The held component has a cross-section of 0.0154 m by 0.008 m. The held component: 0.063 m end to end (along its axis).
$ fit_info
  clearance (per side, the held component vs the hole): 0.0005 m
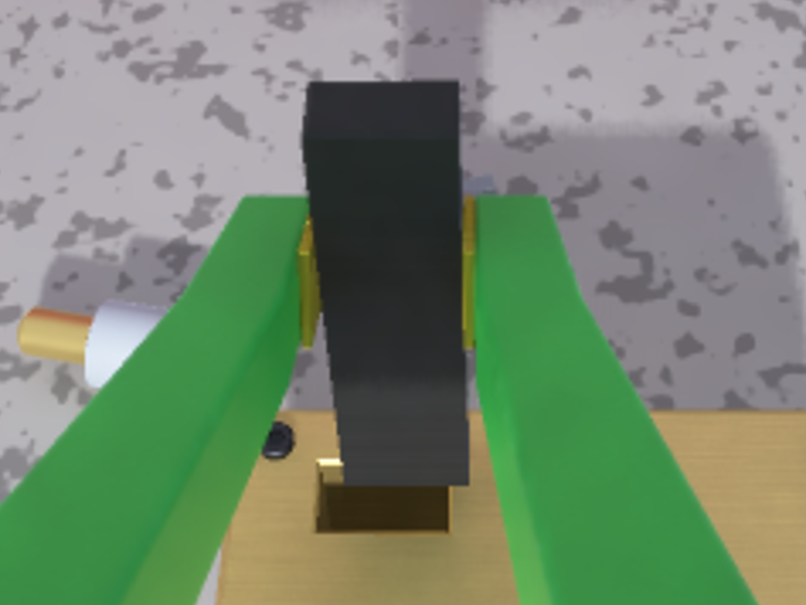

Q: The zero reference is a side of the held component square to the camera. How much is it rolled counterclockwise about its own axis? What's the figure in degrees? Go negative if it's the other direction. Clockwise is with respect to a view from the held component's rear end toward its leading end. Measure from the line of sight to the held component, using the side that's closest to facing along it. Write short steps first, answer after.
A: Across its leading end, its midline runs from [351, 460] to [463, 459]
Square to the camera, that would run from [351, 464] to [463, 454]
So it's rolled about 6° clockwise
=> -6
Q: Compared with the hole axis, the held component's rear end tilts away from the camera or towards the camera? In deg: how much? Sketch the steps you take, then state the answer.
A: Leading end at [407, 459]
50 mm back along its center line: [387, 192]
If it were straight, that would be at [390, 212]
The difference has a component of 20.6 px away from the camera
At about 7.73 px/mm, that's 20.6 / 7.73 = 2.7 mm
Its rear end leans asin(2.7 / 50) = 3° that way, so its leading end points towards the camera
=> Away, 3°
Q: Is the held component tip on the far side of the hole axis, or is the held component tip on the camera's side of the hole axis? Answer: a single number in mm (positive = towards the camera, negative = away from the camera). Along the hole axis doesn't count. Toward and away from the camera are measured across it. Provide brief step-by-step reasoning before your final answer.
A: Leading end at [407, 459], hole at [383, 495]
Gap along the axis ≈ 1.6 mm
Pushed straight in, it lands at [407, 466]
Its miss has a component of 26.8 px away from the camera
Scale that way ≈ 7.51 px/mm
Offset = 26.8 / 7.51 = 3.6 mm
=> -3.6
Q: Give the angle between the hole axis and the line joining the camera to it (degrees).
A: 28°
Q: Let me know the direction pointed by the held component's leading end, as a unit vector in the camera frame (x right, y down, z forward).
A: [0.03, 0.78, 0.63]
